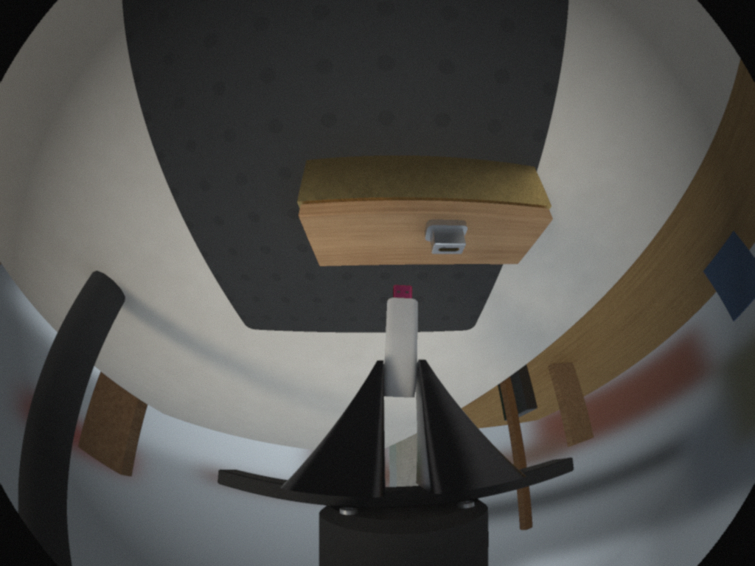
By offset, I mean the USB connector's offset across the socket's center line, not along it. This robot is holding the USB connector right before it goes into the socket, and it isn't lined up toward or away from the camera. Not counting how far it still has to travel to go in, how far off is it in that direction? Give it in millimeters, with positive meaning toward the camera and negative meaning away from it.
-11.0 mm
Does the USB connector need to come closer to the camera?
Yes.
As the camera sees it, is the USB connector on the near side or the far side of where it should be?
the far side
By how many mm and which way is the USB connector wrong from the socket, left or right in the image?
21.0 mm left
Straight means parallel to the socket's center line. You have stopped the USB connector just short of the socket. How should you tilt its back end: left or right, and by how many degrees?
Right, 3°
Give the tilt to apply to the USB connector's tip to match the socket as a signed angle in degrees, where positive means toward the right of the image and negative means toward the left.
-3°
